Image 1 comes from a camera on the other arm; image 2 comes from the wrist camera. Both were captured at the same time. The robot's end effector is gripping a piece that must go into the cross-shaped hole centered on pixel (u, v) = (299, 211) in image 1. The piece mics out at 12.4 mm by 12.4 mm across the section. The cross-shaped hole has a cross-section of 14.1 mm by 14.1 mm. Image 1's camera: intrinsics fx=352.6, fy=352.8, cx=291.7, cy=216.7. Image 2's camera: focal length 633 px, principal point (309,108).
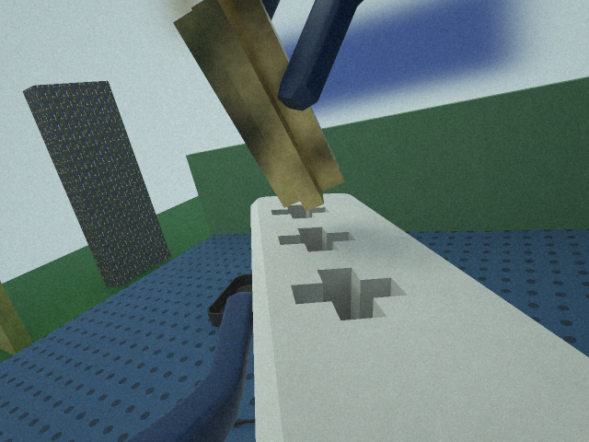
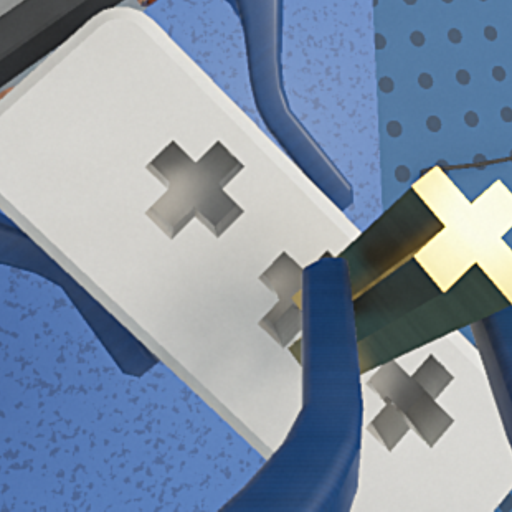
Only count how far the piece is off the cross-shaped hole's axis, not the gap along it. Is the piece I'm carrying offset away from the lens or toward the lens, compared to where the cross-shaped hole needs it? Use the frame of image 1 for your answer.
It's offset toward the lens.

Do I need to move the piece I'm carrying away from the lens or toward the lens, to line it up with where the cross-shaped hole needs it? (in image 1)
I need to move it away from the lens.

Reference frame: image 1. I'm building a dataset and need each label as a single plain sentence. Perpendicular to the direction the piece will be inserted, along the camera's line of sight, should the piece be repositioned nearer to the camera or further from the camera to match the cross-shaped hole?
It should be repositioned further from the camera.

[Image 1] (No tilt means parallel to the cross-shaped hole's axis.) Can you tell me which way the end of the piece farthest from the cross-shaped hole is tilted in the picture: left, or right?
Left

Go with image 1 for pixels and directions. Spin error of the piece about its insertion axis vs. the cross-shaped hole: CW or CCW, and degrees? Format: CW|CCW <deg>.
CW 11

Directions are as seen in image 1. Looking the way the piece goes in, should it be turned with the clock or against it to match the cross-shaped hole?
Against it

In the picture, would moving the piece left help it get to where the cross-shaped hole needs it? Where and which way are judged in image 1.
Yes

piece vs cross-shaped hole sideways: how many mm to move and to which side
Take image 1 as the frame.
3.0 mm, left

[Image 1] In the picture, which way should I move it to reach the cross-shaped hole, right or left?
left

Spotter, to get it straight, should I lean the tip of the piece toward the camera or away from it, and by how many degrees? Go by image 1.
Toward the camera, 19°

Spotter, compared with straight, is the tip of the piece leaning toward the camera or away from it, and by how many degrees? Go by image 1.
Away from the camera, 19°

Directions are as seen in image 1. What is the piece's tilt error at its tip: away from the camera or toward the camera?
The tip is off by 19° away from the camera.
